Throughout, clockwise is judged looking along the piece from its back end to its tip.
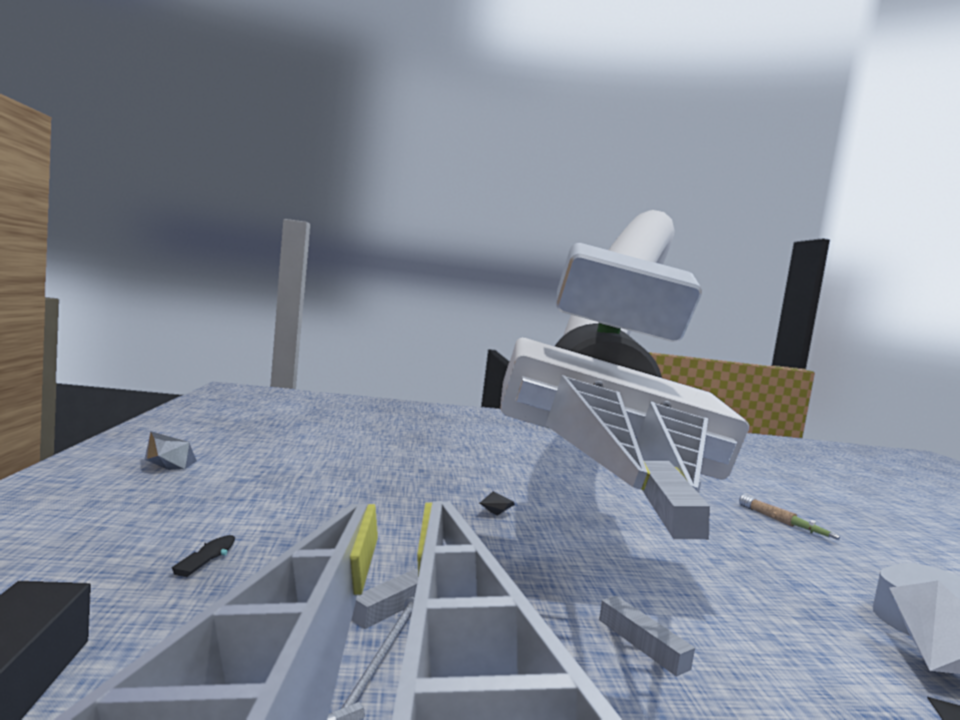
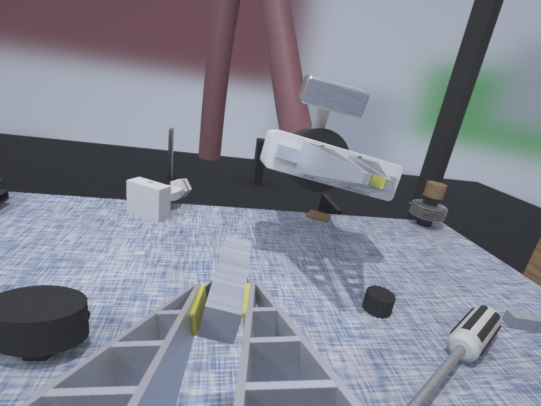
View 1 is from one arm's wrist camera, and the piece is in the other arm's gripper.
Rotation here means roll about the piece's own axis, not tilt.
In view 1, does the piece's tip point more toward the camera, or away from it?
toward
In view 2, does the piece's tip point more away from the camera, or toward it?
away
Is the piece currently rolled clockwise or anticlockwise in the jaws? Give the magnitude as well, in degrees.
clockwise, 18°
